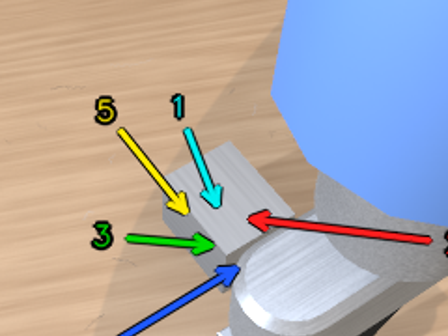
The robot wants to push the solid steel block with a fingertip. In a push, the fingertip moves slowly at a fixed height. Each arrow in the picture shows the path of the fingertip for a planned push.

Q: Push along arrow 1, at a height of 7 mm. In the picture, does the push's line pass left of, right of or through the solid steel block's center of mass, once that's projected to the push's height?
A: Through it

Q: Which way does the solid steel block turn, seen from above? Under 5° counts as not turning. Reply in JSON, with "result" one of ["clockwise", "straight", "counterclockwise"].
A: {"result": "straight"}
